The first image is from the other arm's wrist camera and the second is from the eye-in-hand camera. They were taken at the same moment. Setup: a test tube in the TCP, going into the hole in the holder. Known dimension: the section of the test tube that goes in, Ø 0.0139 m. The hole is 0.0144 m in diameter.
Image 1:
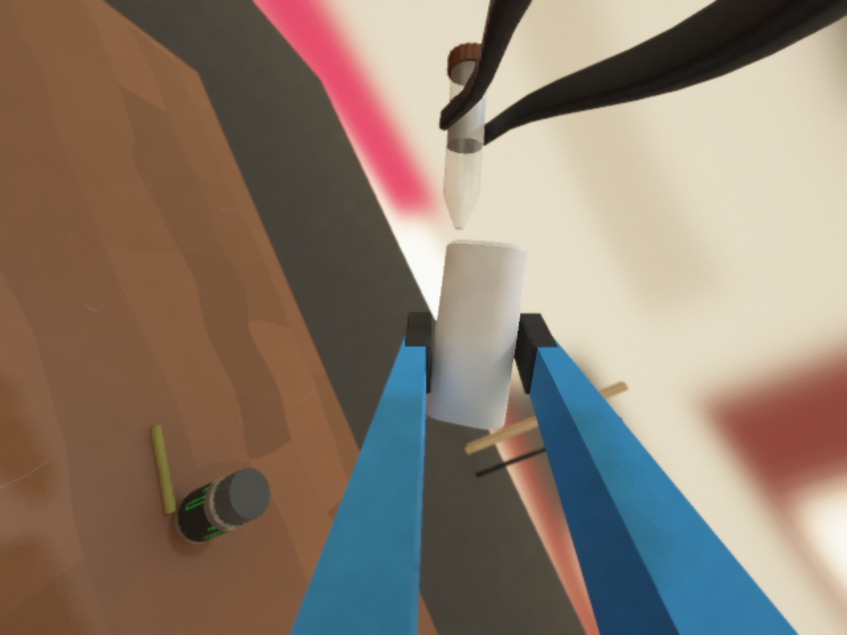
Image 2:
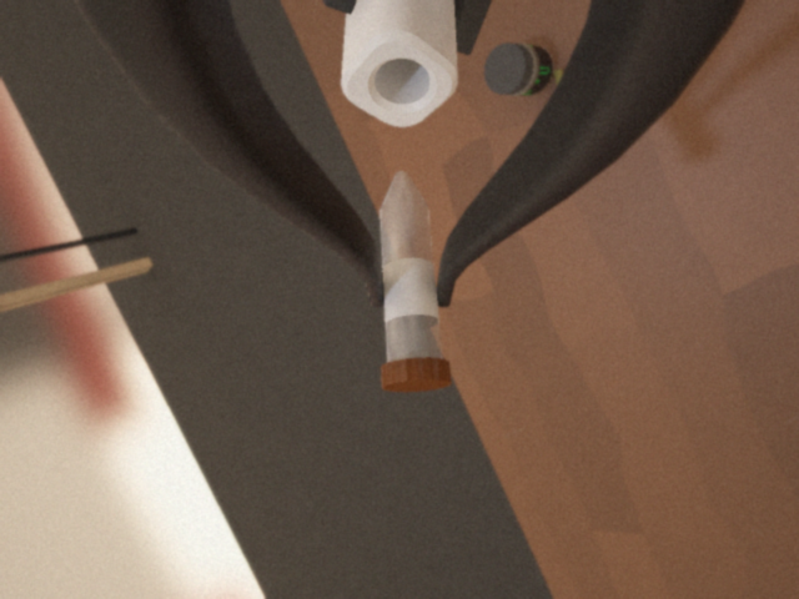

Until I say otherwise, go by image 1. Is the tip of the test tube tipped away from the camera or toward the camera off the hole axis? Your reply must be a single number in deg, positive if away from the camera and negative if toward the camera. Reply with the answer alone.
+1
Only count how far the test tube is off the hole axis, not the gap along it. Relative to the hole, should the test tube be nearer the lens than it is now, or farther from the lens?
Nearer
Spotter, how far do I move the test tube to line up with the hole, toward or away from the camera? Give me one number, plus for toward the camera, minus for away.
+19.9 mm
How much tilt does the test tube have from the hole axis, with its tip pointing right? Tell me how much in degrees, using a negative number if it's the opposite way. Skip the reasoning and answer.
+4
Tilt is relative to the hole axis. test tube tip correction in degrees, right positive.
-4
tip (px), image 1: (458, 228)
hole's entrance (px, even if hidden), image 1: (487, 248)
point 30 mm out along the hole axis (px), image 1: (500, 156)
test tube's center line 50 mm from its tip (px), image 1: (468, 94)
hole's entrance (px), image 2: (402, 87)
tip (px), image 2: (401, 174)
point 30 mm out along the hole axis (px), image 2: (401, 185)
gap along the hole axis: 9.8 mm
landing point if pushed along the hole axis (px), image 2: (401, 147)
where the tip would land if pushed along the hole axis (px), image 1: (455, 253)
